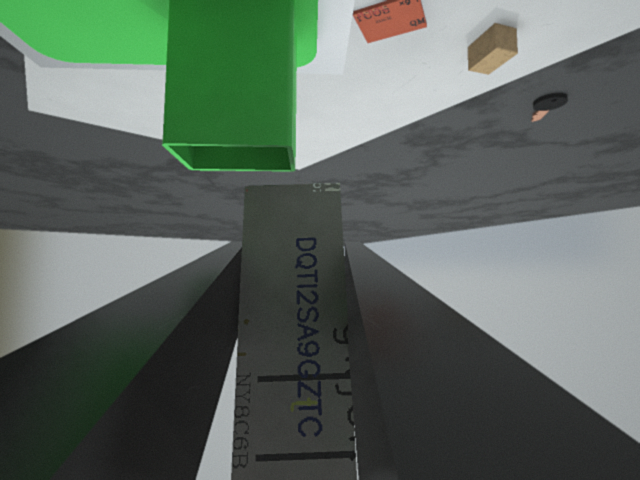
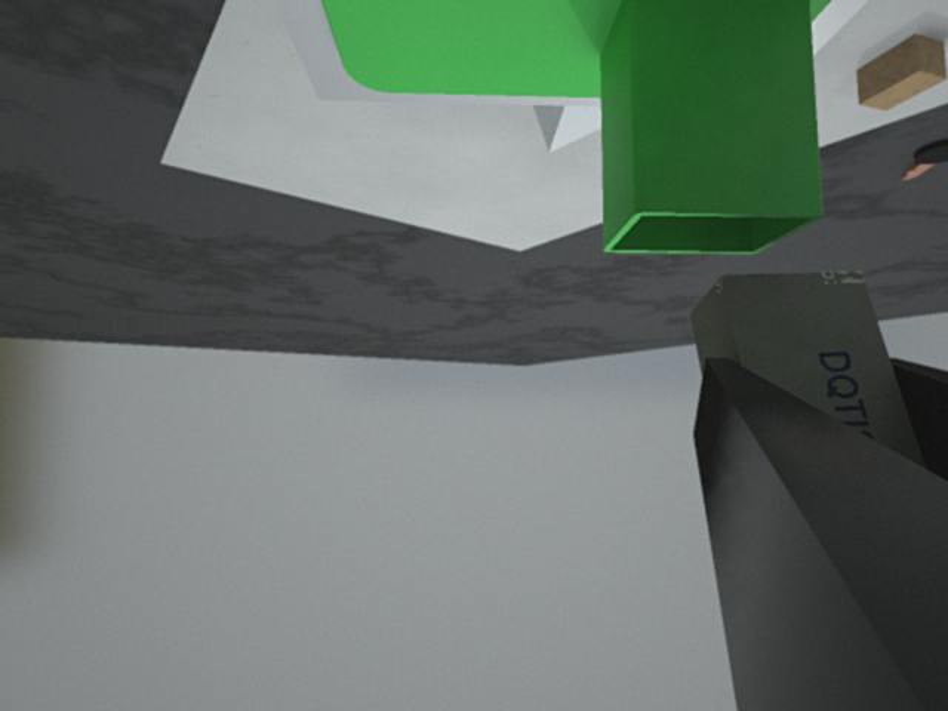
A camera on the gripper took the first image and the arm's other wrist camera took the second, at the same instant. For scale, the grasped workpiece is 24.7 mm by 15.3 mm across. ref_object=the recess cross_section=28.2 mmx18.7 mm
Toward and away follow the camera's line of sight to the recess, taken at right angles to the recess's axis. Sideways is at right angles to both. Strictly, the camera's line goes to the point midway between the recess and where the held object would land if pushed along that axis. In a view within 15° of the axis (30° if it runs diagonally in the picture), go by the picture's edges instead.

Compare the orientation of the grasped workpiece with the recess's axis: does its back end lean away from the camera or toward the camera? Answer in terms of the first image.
Toward
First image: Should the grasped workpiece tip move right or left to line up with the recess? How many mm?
Left, 16.0 mm
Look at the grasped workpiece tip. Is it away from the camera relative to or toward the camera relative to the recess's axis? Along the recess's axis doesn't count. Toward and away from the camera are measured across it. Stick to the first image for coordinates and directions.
Away
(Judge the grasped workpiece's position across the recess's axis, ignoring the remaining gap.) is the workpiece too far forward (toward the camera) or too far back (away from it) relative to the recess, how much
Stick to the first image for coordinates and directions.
too far back, 4.5 mm
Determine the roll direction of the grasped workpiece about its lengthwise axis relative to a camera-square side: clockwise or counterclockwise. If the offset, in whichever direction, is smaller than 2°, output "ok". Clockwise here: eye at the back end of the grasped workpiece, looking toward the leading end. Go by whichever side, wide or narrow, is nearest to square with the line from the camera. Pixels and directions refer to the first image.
Counterclockwise
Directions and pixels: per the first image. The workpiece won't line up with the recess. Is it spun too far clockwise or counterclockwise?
It's spun 2° too far counterclockwise.
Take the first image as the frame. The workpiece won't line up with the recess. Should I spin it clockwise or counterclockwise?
Spin it 2° clockwise.
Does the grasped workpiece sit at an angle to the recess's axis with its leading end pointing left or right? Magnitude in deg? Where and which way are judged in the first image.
0°
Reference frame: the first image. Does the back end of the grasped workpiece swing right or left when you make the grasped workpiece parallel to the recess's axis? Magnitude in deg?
0°
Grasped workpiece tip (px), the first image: (294, 197)
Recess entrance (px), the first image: (235, 159)
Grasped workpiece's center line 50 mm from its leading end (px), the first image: (296, 389)
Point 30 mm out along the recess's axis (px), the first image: (232, 273)
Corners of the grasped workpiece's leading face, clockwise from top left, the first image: (244, 185), (339, 182), (338, 208), (255, 210)
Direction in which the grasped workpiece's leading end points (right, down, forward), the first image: [-0.04, -0.93, 0.36]
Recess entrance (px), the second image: (702, 235)
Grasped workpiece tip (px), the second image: (769, 292)
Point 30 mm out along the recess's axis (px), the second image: (709, 405)
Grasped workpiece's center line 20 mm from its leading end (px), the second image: (795, 393)
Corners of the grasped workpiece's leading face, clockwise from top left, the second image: (720, 274), (860, 269), (811, 308), (689, 312)
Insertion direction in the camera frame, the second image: [0.00, -1.00, 0.10]
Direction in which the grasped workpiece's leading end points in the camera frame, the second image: [-0.04, -0.93, 0.36]
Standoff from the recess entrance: 8.7 mm
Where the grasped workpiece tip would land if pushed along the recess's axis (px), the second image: (767, 247)
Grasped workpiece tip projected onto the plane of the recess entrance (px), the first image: (295, 167)
